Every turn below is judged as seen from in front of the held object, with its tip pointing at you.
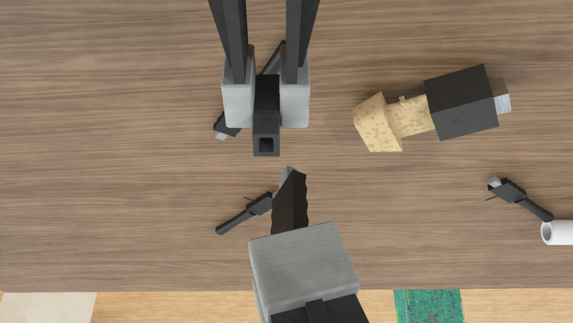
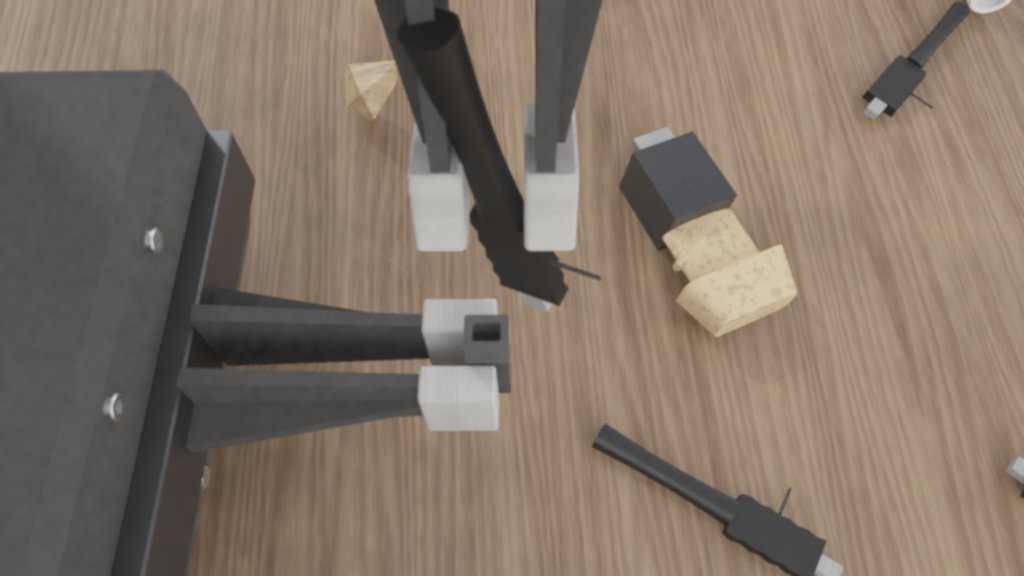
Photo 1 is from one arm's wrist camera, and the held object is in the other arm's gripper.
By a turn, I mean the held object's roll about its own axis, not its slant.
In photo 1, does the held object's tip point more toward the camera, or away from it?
away

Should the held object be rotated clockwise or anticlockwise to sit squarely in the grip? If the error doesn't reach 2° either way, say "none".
clockwise
